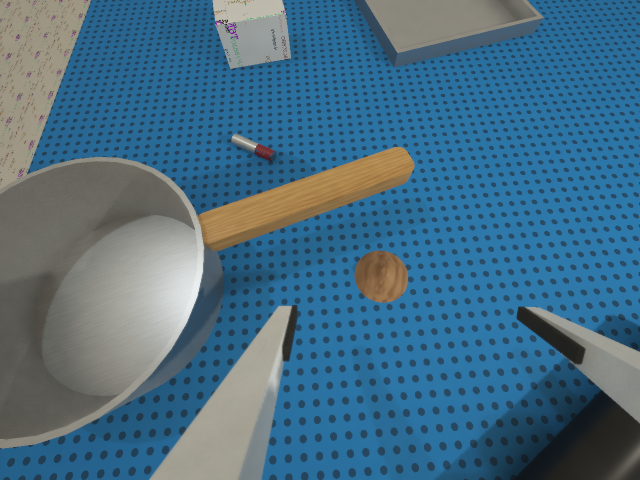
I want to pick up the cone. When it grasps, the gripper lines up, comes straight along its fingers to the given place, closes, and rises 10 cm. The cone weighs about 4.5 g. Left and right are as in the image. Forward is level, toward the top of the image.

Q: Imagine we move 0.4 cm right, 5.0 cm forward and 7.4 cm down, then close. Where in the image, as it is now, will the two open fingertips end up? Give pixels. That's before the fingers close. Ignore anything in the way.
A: [313, 257] and [443, 257]

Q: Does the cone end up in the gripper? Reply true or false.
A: false

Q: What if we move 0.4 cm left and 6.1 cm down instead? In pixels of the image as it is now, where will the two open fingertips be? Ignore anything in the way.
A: [300, 323] and [451, 324]

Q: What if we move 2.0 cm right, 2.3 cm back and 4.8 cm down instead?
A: [338, 360] and [509, 362]

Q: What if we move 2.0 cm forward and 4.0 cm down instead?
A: [304, 286] and [467, 286]

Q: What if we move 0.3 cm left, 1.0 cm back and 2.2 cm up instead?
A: [284, 329] and [554, 331]
